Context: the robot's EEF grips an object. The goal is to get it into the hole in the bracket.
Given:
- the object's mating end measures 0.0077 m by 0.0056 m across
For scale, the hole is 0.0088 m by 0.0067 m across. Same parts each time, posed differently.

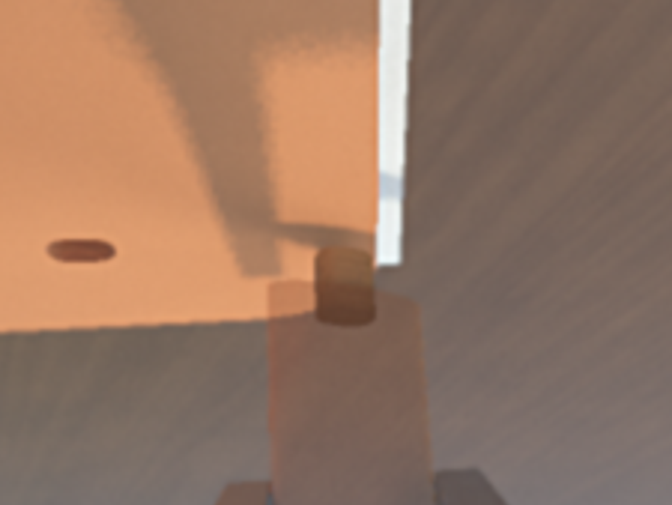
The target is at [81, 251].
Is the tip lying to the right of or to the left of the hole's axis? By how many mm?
Right, 33.4 mm

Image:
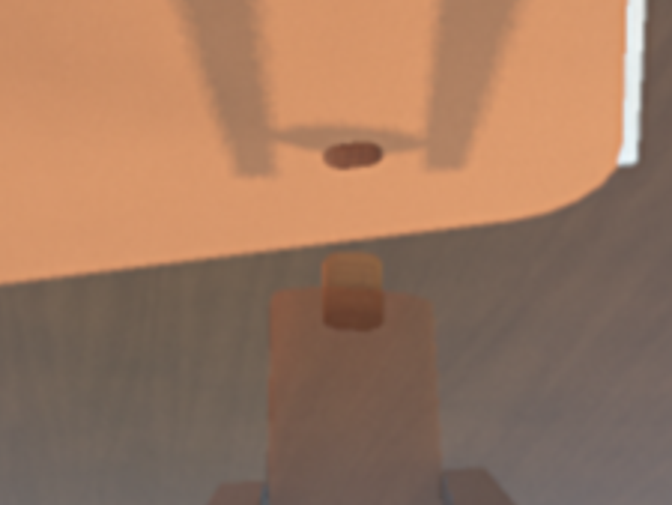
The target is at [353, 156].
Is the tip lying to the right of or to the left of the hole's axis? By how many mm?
Left, 0.7 mm
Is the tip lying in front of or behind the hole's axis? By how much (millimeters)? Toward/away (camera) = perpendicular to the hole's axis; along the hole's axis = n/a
In front, 4.5 mm

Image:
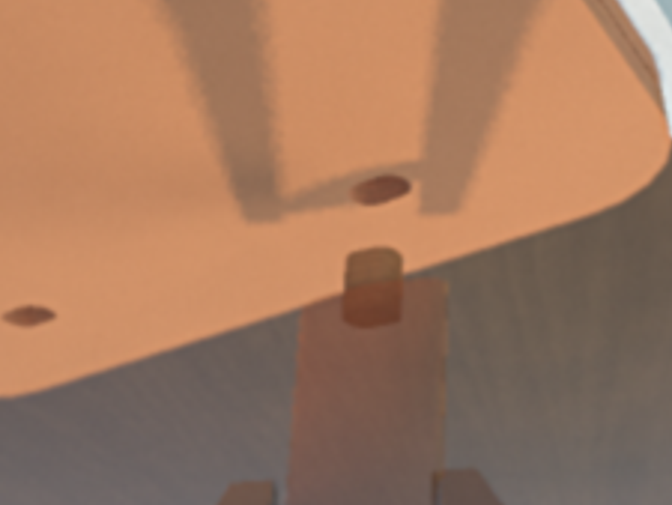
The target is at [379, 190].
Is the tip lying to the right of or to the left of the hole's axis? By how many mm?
Left, 1.2 mm
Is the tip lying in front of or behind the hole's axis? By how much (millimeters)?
In front, 2.1 mm

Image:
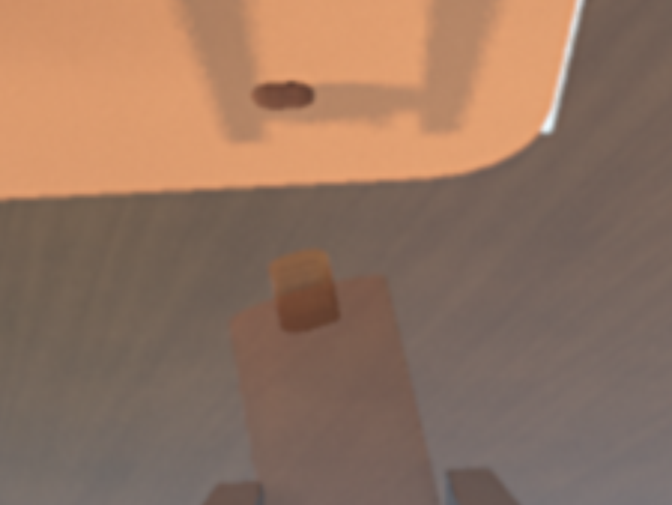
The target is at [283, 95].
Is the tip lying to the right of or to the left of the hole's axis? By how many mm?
Right, 1.3 mm
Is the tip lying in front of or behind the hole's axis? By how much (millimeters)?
In front, 0.1 mm

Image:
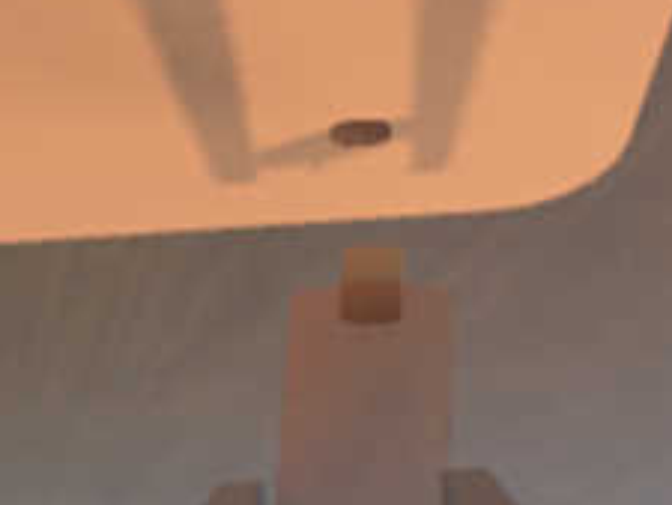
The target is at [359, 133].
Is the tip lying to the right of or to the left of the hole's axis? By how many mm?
Right, 0.4 mm
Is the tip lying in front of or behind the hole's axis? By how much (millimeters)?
In front, 0.3 mm

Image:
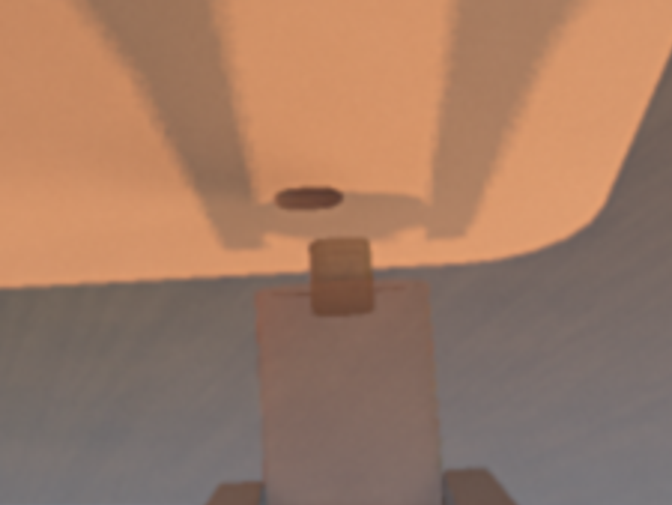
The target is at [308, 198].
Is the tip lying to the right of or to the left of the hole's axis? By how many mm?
Right, 3.5 mm
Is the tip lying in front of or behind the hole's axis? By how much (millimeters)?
Behind, 0.8 mm

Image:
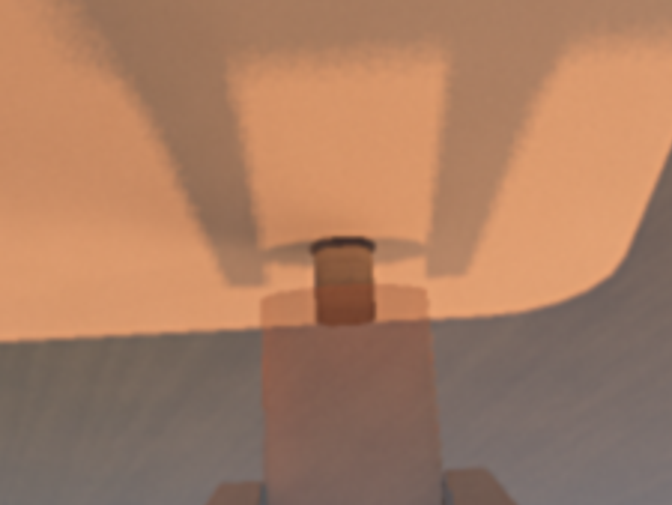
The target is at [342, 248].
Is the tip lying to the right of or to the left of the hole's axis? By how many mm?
0.0 mm
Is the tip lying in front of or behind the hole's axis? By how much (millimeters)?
0.0 mm

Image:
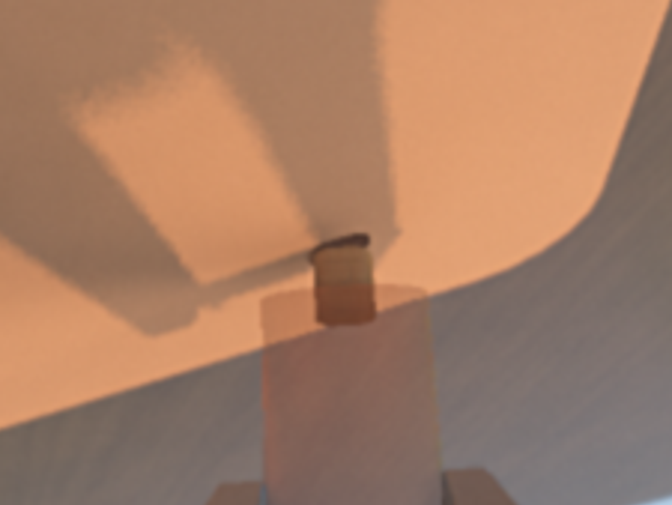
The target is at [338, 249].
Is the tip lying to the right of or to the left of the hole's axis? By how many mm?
Right, 0.2 mm
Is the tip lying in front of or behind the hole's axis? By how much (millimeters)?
Behind, 0.1 mm
